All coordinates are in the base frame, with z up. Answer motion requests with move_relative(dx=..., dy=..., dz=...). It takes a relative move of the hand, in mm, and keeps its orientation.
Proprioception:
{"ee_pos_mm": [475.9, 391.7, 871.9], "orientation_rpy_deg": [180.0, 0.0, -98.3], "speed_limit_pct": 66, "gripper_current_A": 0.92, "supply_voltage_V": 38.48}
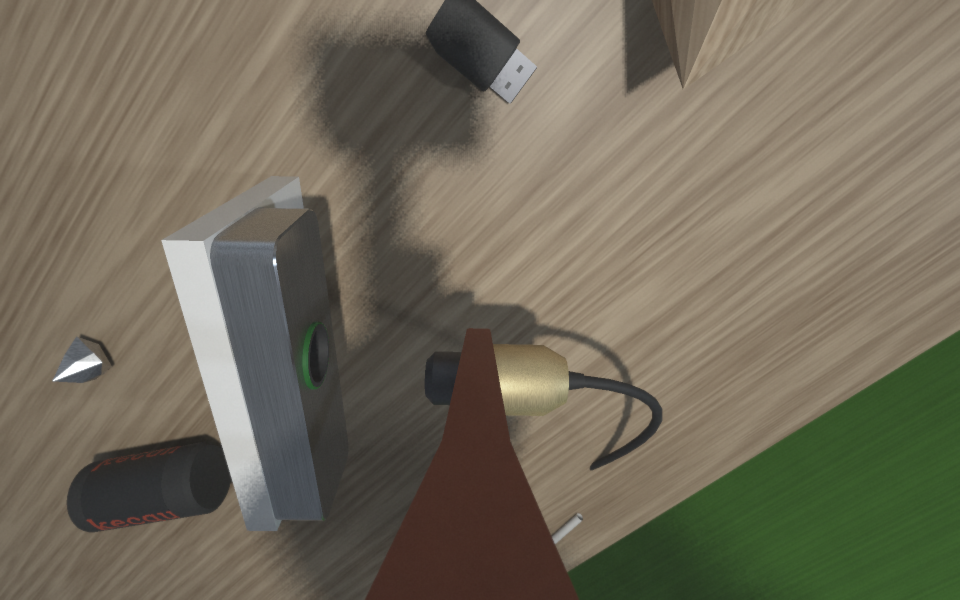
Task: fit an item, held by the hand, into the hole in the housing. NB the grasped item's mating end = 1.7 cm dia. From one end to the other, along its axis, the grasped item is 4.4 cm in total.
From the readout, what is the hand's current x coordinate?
475.9

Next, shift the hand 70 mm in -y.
move_relative(dx=0.0, dy=-70.0, dz=0.0)
